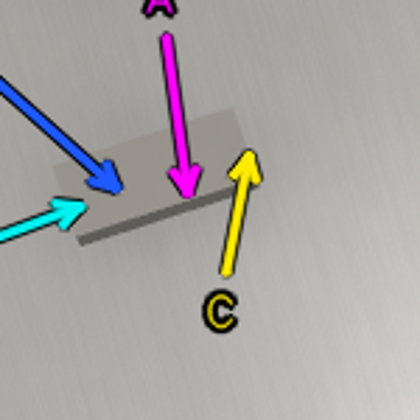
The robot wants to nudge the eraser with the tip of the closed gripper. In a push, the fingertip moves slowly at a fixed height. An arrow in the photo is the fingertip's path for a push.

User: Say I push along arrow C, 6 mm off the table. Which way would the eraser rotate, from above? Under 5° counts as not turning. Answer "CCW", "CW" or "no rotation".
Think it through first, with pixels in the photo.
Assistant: The push goes from (226, 272) to (249, 155).
In the photo, it goes mostly up.
The center of mass is at (156, 177).
The push's line passes right of the center of mass.
Pushing up, right of the center of mass, turns it counterclockwise.
Answer: CCW
